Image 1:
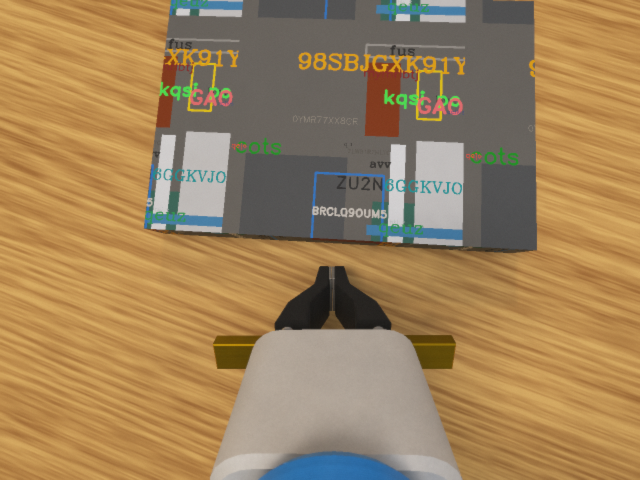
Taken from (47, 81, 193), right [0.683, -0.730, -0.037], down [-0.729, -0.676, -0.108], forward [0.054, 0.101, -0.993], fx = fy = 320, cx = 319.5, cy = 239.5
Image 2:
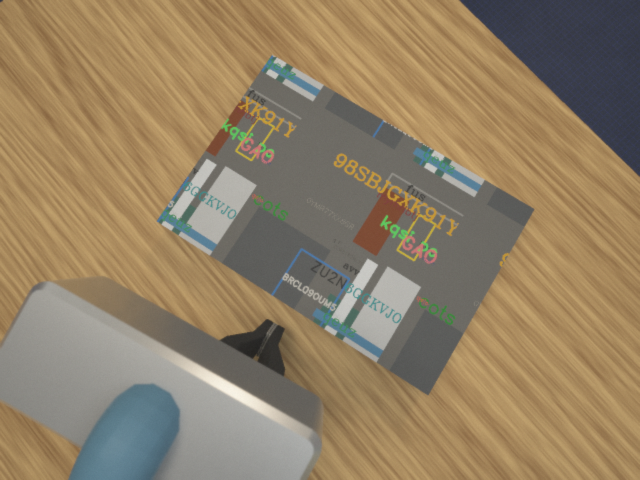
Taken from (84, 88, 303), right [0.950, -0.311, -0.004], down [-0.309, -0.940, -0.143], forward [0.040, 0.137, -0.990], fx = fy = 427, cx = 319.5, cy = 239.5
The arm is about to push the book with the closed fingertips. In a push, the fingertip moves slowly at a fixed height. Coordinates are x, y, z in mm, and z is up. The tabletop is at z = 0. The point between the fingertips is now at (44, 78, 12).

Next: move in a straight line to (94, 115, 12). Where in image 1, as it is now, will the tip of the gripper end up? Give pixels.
(342, 175)

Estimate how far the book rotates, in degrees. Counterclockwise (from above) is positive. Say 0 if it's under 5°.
0
